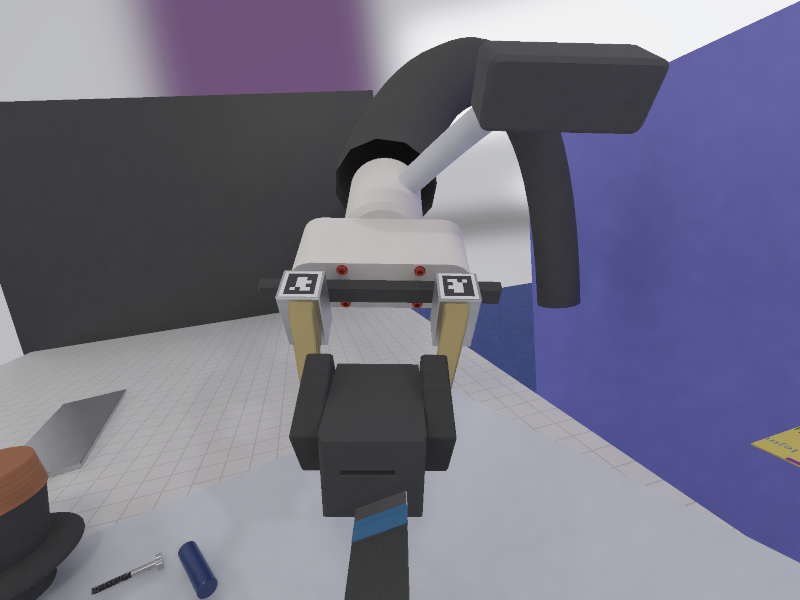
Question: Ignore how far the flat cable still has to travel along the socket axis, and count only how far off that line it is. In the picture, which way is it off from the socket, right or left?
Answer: right

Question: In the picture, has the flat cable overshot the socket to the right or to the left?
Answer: It has overshot to the right.

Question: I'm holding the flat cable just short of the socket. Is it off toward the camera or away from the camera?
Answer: It's off away from the camera.

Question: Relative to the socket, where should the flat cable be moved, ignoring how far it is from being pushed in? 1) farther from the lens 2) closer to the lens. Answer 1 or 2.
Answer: 2

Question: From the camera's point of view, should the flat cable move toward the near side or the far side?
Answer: Toward the near side.

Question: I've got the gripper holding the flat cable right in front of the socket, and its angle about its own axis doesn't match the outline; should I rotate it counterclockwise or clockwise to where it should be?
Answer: Rotate it 26° clockwise.

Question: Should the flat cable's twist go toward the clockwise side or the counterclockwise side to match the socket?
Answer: clockwise

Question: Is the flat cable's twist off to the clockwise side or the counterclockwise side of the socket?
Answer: counterclockwise

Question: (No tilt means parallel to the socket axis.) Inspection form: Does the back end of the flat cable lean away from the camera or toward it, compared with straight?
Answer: The back end leans 3° toward the camera.

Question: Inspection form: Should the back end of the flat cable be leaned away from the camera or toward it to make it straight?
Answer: The back end should be leaned 3° away from the camera.

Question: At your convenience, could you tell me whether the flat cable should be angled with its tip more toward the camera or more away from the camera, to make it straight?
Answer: Toward
